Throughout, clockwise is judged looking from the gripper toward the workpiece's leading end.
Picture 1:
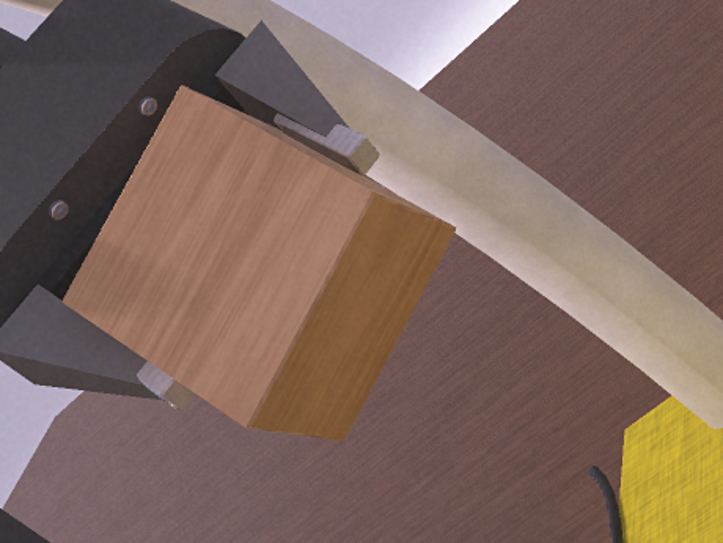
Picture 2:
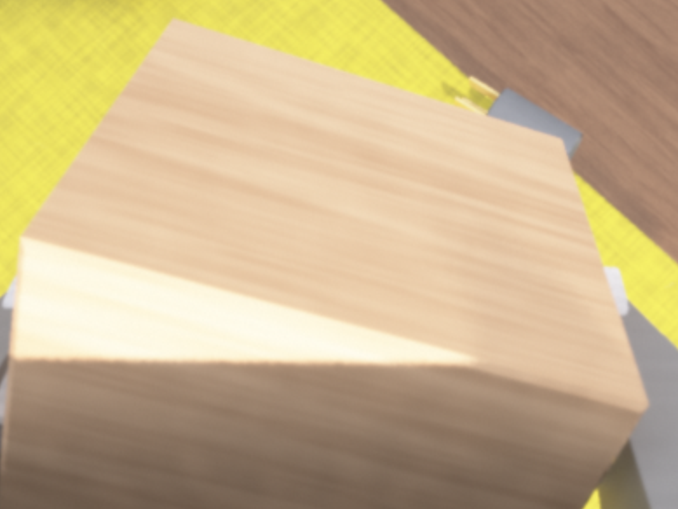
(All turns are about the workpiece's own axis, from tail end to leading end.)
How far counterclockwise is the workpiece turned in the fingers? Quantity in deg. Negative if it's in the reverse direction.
-17.3

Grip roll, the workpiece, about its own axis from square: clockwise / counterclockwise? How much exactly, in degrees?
17.3 degrees clockwise

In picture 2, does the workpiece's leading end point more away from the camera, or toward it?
Away
